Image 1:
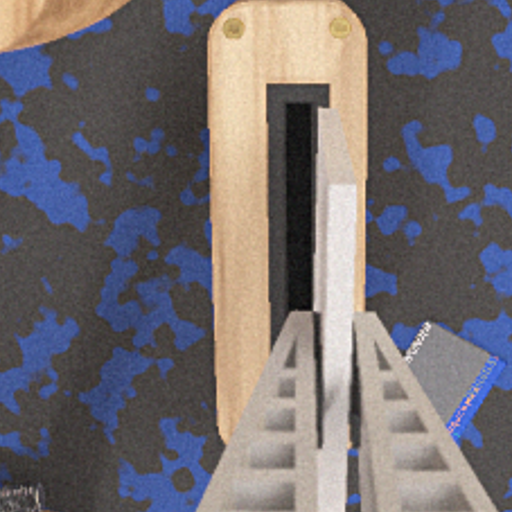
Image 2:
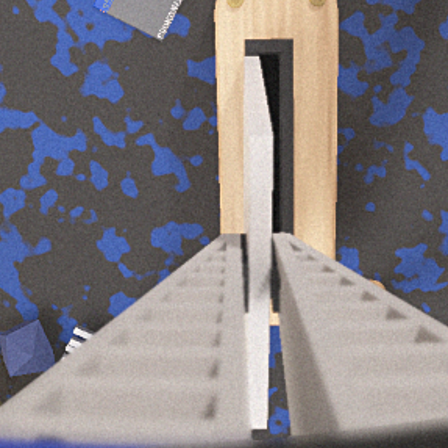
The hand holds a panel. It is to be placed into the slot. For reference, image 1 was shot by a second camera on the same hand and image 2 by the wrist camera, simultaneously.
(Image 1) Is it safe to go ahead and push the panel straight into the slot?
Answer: No. Move the panel 5.4 mm left. Then slide it straight in.
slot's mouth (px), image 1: (299, 246)
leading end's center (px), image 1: (324, 247)
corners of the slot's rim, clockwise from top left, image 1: (285, 103), (311, 103), (311, 380), (287, 380)
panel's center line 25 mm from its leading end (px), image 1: (327, 281)
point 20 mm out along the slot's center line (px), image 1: (299, 272)
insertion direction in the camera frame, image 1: [0.00, -0.33, 0.94]
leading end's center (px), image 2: (250, 164)
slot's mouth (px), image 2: (270, 164)
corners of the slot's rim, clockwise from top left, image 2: (259, 54), (279, 54), (280, 265), (262, 266)
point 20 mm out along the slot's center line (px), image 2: (273, 188)
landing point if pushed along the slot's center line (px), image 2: (250, 164)
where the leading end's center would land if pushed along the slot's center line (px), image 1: (324, 247)
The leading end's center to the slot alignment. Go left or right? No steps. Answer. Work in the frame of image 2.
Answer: right
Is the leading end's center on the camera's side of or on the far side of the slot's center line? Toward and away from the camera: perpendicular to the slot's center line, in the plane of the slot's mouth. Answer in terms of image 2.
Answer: camera's side
